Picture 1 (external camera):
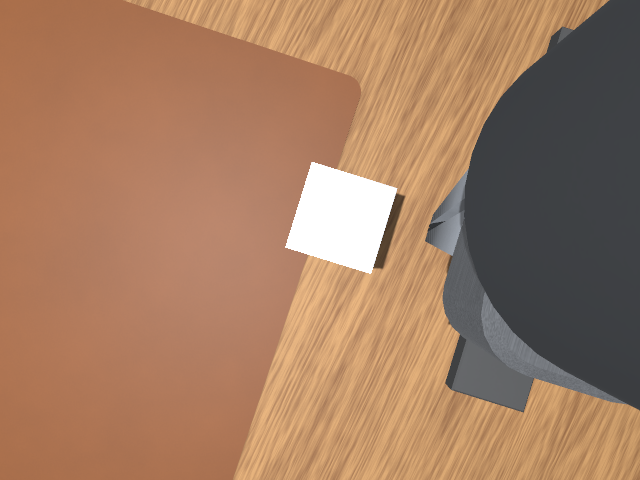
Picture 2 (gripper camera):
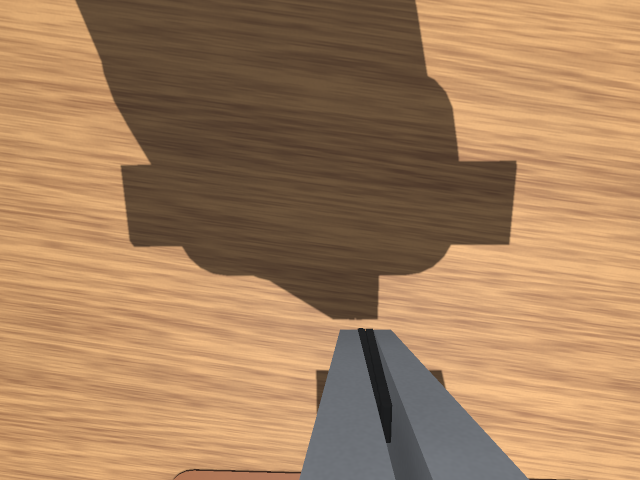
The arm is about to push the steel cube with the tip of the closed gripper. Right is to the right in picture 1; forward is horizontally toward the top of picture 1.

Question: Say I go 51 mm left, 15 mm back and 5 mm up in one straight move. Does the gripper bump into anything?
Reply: Yes
